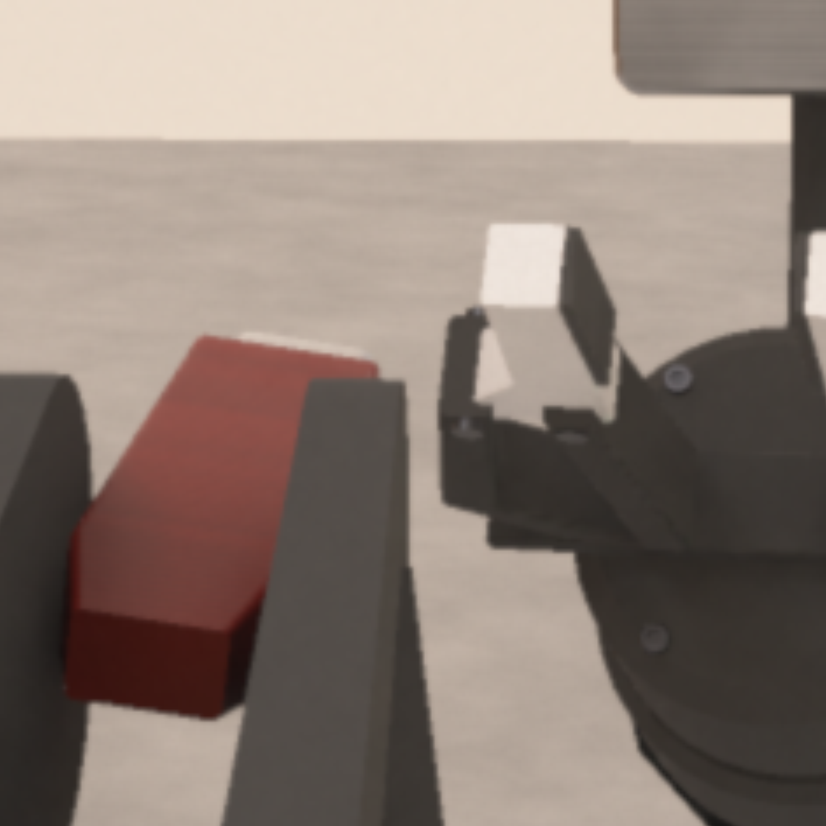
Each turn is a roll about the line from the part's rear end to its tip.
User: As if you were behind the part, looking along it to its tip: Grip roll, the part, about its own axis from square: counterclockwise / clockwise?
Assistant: Clockwise
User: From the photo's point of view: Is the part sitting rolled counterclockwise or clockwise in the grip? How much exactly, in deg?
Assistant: Clockwise, 7 deg
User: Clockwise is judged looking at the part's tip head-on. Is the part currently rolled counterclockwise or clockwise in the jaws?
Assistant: Counterclockwise
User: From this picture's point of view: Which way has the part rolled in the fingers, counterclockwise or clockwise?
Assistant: Clockwise
